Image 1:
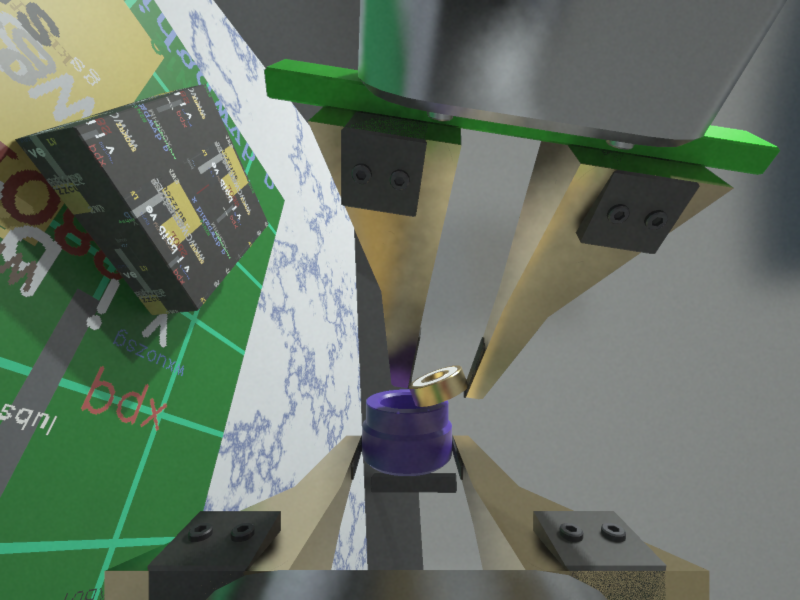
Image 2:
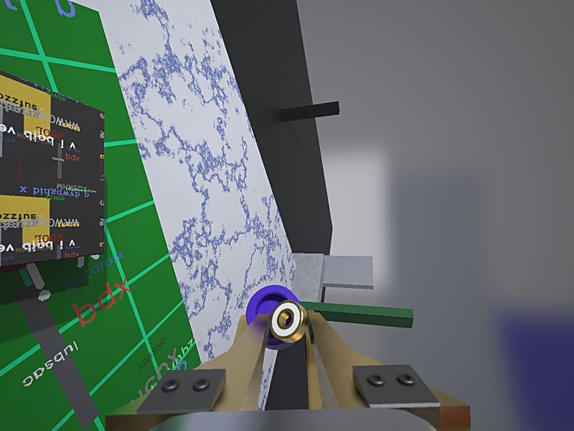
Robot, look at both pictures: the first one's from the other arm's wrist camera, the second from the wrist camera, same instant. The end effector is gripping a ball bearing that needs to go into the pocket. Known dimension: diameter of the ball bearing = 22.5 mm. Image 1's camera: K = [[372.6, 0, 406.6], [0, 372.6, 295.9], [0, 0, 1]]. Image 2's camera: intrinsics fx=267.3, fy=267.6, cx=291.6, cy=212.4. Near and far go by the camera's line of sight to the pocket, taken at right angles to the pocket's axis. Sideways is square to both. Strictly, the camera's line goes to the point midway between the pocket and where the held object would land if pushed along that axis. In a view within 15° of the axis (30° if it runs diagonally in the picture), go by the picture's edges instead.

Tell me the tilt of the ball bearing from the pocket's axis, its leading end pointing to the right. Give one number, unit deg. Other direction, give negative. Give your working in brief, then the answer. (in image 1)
Leading end at [441, 393]
10 mm back along its center line: [432, 370]
If it were straight, that would be at [441, 368]
The difference has a component of 9.1 px to the left
At about 2.53 px/mm, that's 9.1 / 2.53 = 3.6 mm
Its rear end leans asin(3.6 / 10) = 21° that way, so its leading end points to the right
=> 21
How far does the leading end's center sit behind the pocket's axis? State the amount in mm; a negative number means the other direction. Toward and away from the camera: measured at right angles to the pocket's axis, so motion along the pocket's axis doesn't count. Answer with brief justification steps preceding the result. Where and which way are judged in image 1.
Image 1: leading end at [441, 393], pocket at [407, 399]
Image 2: leading end at [291, 322], pocket at [271, 309]
Let g be the gap along the axis, d the offset away from image 1's camera, and s the offset to the right in image 1
s ≈ 14.1 mm
In image 1 it looks 2.3 mm out along the axis: 0.96 g + 0.28 d - 0.01 s = 2.3
In image 2 it looks -12.6 mm out along the axis: 0.39 g + 0.77 d - 0.51 s = -12.6
Solving: g = 5.4 mm, d = -9.8 mm
=> -9.8
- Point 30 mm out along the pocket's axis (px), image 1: [407, 329]
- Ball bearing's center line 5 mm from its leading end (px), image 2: [287, 320]
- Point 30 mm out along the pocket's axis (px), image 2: [260, 291]
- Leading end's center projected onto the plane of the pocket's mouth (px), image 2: [292, 325]
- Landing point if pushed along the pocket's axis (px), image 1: [441, 407]
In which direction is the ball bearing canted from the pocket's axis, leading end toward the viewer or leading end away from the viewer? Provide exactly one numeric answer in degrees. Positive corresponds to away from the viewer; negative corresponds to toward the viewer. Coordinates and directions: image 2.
-11
